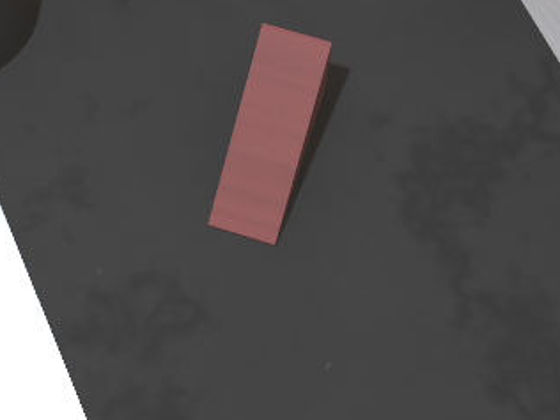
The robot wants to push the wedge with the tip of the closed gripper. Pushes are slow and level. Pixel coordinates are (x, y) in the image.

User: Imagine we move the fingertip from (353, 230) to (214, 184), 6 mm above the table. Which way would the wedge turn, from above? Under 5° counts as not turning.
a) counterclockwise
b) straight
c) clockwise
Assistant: c
